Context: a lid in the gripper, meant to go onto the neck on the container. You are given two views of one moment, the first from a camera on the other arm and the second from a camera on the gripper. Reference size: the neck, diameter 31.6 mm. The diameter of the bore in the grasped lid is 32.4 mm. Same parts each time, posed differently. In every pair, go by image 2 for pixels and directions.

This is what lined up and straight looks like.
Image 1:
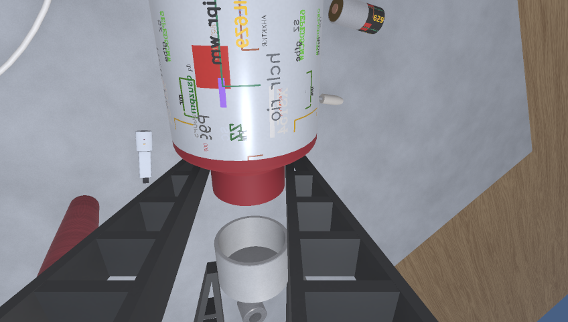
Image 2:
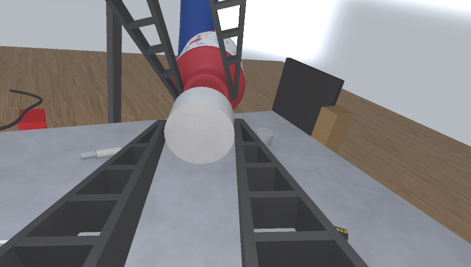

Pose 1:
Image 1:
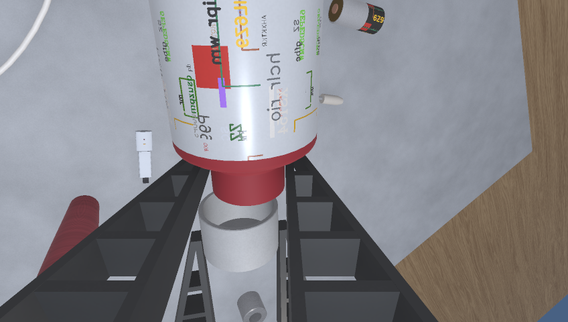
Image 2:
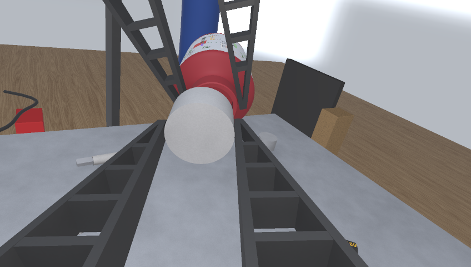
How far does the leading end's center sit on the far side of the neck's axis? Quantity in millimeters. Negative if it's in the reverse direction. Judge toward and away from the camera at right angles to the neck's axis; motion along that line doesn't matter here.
2
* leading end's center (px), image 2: [202, 115]
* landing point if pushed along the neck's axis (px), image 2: [203, 108]
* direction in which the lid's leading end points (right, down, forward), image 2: [-0.02, -0.48, 0.88]

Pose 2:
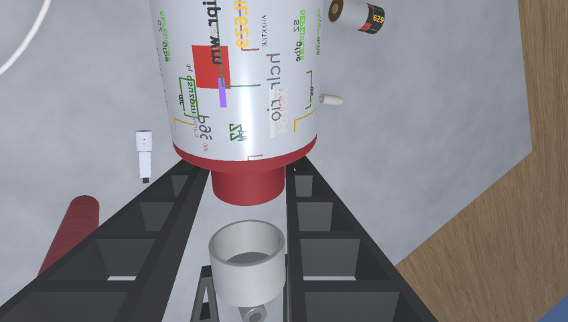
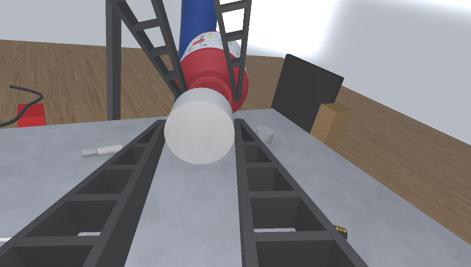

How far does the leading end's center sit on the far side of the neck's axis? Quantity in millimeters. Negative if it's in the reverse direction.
-1
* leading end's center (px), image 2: [202, 117]
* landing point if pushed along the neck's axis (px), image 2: [205, 97]
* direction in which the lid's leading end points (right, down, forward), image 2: [-0.03, -0.42, 0.90]
